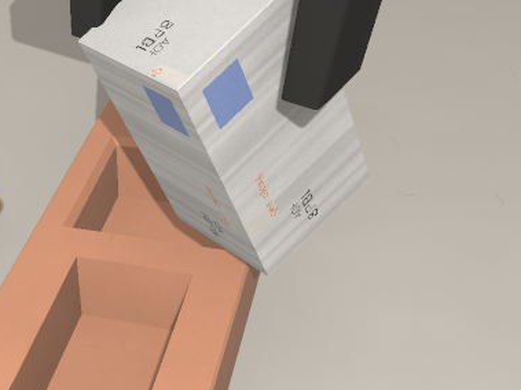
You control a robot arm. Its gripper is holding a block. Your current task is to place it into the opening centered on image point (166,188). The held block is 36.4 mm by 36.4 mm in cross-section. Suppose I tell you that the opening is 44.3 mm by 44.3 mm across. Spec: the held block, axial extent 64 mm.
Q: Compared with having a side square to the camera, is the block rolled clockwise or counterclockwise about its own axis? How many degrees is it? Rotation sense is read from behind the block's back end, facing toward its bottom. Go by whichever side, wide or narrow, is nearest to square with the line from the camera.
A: counterclockwise, 27.1°
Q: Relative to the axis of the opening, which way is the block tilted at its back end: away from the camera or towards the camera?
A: towards
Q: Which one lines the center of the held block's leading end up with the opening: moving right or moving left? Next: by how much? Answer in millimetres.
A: left, 29 mm
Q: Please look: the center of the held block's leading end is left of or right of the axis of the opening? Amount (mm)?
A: right, 29 mm
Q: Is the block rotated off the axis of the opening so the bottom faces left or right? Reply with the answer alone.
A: right
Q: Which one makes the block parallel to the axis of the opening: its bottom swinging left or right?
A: left
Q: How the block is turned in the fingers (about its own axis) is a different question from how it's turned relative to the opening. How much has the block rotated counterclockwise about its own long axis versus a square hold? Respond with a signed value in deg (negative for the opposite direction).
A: -17.7
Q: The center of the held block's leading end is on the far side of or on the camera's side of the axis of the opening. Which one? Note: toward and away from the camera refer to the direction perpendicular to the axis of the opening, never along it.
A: camera's side
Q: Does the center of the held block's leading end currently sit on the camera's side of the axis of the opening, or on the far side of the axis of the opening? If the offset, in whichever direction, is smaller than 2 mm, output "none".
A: camera's side
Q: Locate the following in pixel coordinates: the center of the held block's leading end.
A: (270, 199)
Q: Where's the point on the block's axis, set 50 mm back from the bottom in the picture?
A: (207, 56)
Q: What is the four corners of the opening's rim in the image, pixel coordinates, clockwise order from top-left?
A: (116, 139), (255, 156), (226, 245), (71, 222)
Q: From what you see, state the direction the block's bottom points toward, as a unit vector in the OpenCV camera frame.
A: [0.44, 0.53, 0.72]
